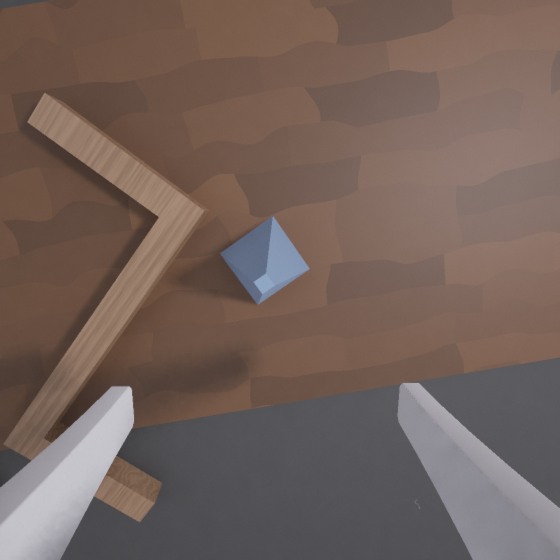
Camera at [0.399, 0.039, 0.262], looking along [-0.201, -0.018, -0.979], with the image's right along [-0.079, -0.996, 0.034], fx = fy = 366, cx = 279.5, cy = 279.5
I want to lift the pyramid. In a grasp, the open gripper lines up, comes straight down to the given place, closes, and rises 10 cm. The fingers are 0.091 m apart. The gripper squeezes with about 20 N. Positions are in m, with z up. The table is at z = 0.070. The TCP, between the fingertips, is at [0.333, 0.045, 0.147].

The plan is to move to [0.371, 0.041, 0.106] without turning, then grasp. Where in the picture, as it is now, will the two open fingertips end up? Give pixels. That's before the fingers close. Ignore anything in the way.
[161, 271] and [373, 271]

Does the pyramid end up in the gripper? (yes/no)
yes
